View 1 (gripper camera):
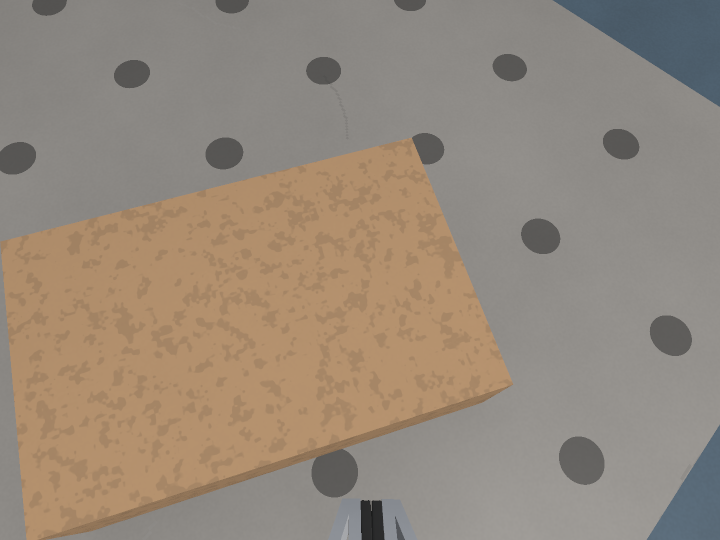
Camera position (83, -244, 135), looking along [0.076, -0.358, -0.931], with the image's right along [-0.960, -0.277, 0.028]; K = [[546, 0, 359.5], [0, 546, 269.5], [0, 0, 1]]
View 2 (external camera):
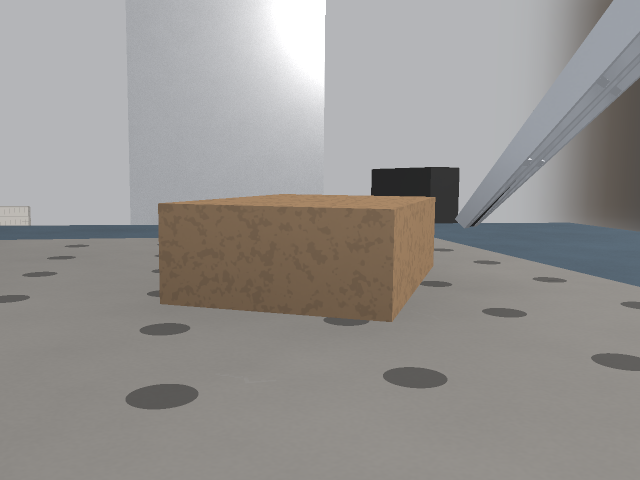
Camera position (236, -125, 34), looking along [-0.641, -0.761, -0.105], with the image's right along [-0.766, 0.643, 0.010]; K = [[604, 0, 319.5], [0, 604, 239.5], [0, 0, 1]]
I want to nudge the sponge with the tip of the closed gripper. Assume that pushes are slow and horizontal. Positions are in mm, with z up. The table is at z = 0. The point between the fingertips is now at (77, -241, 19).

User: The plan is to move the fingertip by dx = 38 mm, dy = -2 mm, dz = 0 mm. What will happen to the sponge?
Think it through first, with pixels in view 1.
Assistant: The push goes from (370, 507) to (191, 438).
In view 1, it goes mostly left.
The center of mass is at (256, 327). Projected to the push's height, it's at (252, 319).
The push's line passes below the center of mass.
Pushing left, below the center of mass, turns it clockwise.
Answer: It slides, and turns clockwise by about 15° (seen from above).
